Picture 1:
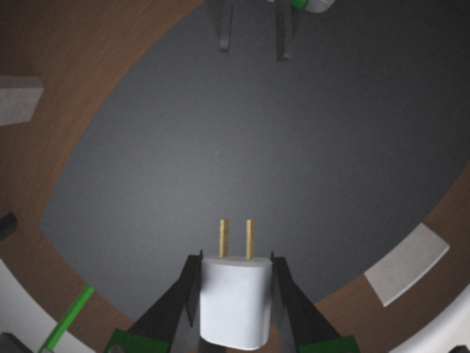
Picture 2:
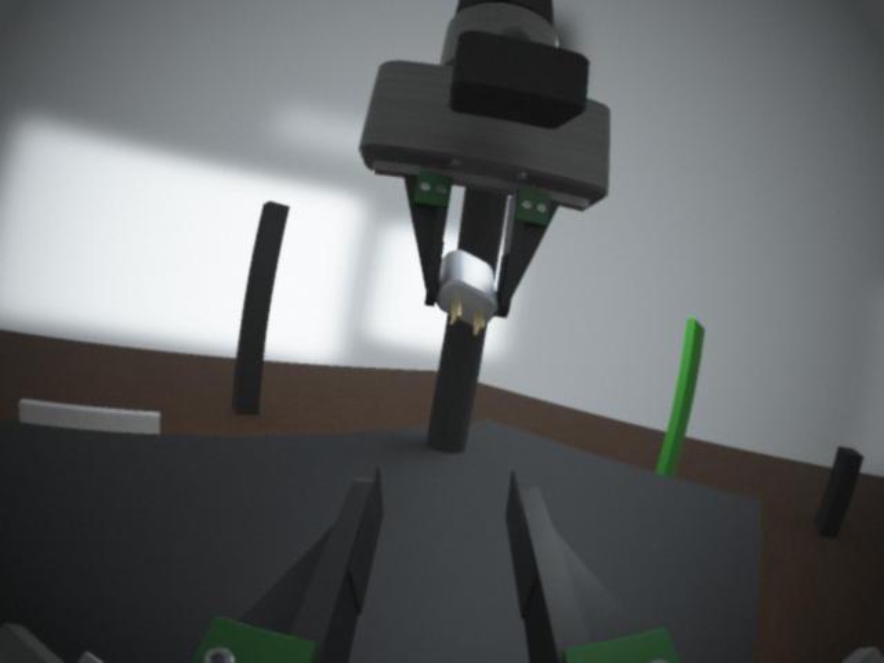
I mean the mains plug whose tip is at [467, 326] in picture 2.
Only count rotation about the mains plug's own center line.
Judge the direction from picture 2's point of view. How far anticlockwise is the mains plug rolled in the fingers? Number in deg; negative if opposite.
-20

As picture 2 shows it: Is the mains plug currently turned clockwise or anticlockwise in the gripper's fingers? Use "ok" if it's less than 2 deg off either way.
Clockwise

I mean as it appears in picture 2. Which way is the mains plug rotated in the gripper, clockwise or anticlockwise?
Clockwise

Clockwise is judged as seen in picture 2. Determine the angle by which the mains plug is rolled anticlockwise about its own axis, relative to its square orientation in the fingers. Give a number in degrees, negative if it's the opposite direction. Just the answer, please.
-20
